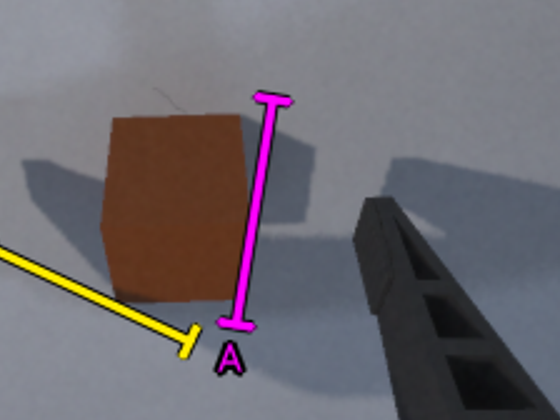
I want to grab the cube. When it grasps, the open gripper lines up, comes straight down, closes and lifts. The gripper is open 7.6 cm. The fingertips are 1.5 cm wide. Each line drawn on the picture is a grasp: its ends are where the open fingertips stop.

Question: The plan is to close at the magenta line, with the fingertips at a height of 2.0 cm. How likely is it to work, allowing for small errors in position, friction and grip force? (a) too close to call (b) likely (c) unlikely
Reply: b
